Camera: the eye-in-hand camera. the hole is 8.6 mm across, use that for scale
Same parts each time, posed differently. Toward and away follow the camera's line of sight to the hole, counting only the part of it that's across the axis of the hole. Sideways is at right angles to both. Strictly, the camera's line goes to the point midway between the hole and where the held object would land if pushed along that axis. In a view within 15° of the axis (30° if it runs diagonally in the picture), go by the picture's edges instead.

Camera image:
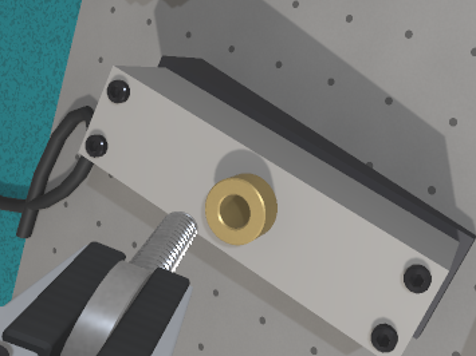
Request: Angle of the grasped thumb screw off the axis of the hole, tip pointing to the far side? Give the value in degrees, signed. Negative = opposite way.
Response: 9.7

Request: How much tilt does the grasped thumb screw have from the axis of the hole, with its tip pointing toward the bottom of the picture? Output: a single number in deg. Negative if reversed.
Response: -18.6
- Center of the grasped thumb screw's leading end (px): (180, 226)
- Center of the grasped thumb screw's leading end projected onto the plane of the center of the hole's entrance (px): (226, 207)

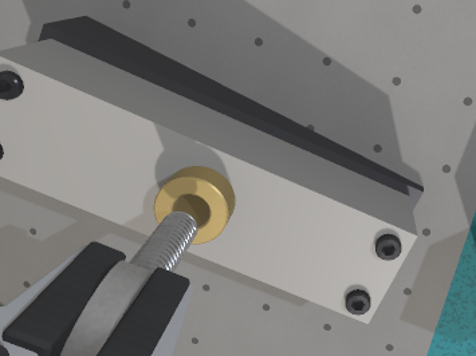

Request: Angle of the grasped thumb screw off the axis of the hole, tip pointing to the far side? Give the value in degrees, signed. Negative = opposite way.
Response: 0.0

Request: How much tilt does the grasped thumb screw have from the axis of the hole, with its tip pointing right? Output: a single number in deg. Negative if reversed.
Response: 0.0
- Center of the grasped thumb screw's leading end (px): (180, 226)
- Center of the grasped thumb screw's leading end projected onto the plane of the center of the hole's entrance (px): (190, 212)

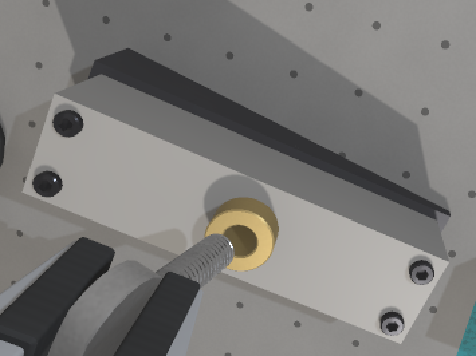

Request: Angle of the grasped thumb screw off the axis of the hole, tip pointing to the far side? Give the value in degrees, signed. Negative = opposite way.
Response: 1.9

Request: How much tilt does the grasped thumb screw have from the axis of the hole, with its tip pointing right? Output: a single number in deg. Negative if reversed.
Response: 15.7
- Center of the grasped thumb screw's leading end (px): (218, 250)
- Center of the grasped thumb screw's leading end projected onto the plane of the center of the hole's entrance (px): (233, 220)

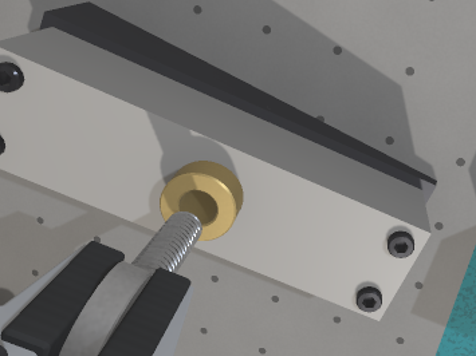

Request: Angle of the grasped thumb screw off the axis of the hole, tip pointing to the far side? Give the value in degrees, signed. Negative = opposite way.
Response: 1.3

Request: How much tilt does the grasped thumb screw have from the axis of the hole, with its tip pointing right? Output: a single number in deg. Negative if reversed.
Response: 1.9
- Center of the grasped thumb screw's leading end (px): (184, 226)
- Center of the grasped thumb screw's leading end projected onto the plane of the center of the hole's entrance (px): (190, 217)

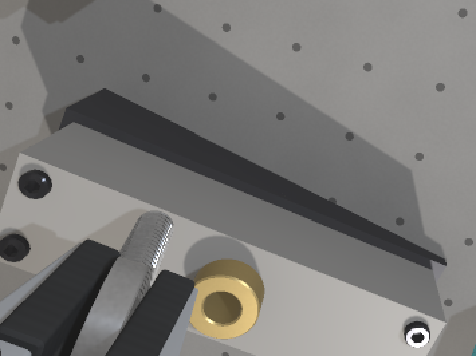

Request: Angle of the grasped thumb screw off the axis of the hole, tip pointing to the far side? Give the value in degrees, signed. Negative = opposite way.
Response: 4.0

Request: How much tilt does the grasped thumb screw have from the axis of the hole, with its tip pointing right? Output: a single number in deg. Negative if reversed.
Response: -6.7
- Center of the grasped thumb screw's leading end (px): (155, 226)
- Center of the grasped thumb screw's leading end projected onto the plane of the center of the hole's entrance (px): (156, 224)

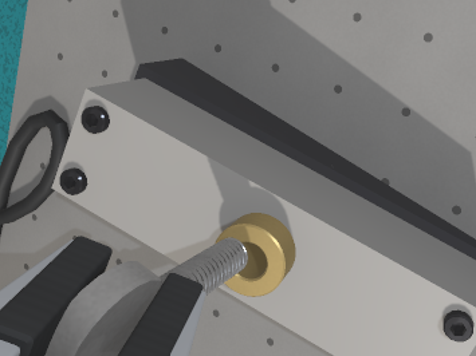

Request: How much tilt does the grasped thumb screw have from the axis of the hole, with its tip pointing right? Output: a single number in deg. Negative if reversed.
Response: 7.6
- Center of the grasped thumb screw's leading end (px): (232, 254)
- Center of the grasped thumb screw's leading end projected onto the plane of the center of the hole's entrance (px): (236, 250)

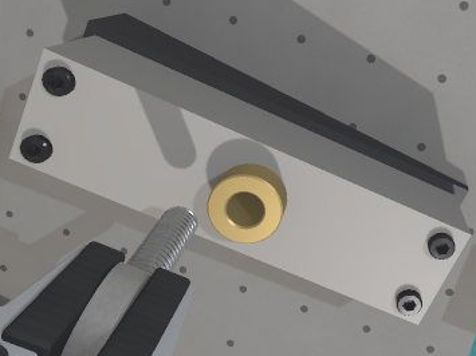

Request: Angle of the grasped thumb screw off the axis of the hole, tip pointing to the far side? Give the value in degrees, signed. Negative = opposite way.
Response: -2.7
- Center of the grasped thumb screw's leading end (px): (180, 221)
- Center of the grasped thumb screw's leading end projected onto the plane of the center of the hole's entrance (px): (187, 211)

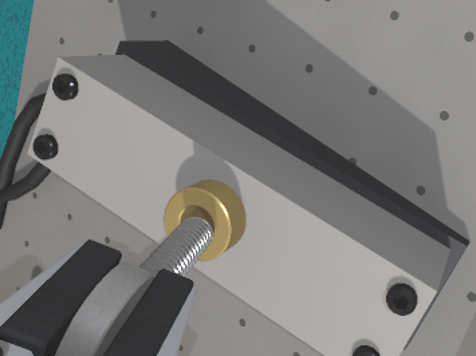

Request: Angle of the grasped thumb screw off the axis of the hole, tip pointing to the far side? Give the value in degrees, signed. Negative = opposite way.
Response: 6.0

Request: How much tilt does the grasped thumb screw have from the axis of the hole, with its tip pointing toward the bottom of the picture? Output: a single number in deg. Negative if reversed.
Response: -10.9
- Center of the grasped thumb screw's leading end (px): (196, 232)
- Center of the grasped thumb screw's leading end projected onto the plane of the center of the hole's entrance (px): (203, 228)
